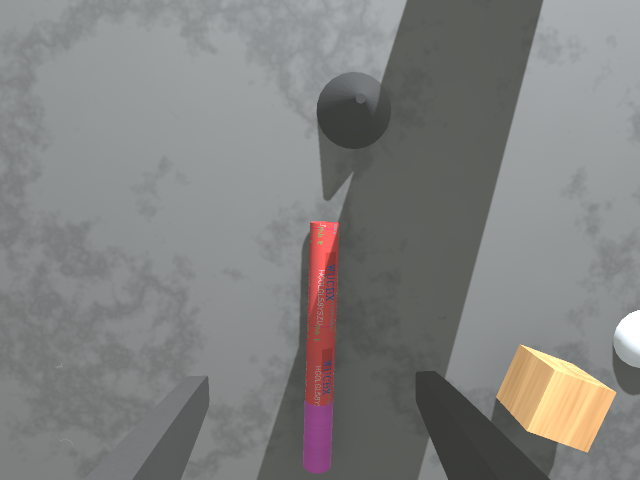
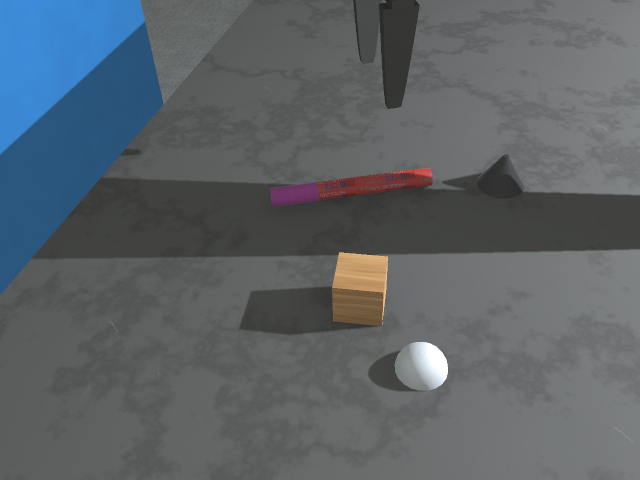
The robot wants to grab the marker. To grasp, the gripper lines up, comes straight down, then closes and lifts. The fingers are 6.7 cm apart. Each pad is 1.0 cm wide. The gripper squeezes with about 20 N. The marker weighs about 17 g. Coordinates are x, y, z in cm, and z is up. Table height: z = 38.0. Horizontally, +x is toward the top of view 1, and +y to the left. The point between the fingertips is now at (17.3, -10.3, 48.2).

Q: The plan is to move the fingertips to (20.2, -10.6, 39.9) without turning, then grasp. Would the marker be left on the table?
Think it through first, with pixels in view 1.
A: Open fingertips: (251, 259) and (381, 257)
Their height above the table: 1.9 cm
Way in: clear.
Between the pads: nothing. They close 0.3 cm short of it.
Answer: Yes.
